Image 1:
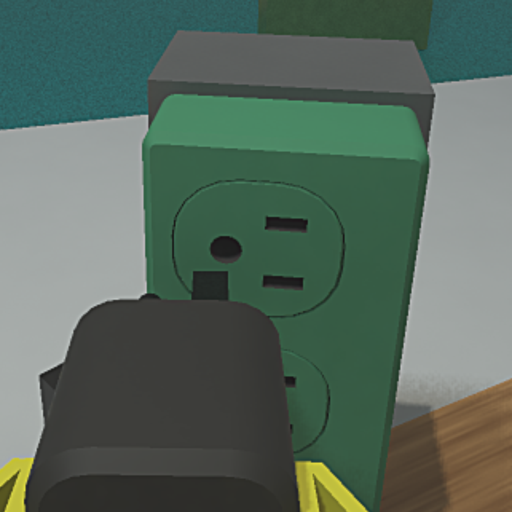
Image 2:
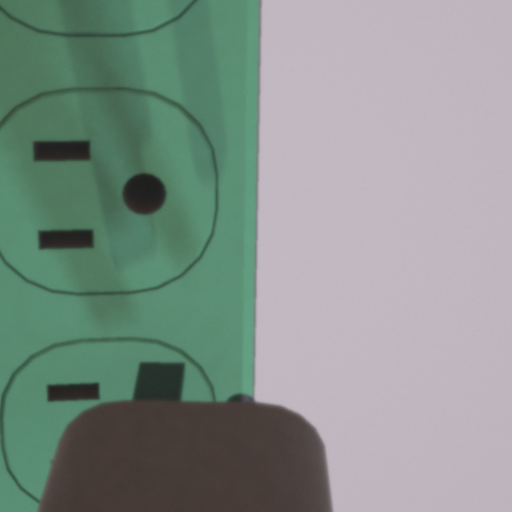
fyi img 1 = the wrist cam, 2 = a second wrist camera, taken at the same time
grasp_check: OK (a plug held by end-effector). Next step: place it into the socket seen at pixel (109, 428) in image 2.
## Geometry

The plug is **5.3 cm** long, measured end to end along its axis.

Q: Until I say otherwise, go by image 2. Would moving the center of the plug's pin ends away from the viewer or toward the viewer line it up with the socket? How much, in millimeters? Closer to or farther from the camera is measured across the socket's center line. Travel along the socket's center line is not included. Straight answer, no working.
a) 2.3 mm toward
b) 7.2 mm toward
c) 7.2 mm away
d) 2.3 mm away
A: c
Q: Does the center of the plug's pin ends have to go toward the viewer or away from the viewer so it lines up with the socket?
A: Away
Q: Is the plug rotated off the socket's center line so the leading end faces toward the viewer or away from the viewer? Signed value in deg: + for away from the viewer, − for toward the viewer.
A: -3.2
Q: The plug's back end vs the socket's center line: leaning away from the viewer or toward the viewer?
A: Away
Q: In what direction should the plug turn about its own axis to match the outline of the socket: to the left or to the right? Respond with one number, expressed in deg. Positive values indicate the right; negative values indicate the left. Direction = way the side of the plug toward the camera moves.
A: 0.0
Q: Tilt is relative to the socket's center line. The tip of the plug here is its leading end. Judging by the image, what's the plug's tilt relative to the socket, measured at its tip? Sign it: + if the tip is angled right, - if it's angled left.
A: 6.6°
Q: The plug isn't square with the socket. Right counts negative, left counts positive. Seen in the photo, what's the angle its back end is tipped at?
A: 6.6°
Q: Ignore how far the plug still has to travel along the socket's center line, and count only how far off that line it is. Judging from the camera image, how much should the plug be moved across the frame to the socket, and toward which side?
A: 13.1 mm toward the left
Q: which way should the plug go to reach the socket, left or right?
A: left
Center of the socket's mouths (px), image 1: (257, 252)
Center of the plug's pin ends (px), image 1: (182, 303)
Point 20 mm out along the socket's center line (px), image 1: (248, 317)
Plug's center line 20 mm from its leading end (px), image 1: (176, 372)
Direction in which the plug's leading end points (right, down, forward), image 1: [0.00, -0.37, 0.93]
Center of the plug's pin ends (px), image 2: (199, 405)
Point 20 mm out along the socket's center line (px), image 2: (106, 508)
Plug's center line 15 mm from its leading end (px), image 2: (194, 470)
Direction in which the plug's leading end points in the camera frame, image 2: [0.00, -0.37, 0.93]
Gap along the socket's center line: 7.5 mm
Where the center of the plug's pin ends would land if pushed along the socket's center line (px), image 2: (196, 380)
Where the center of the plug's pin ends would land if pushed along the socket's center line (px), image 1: (188, 280)
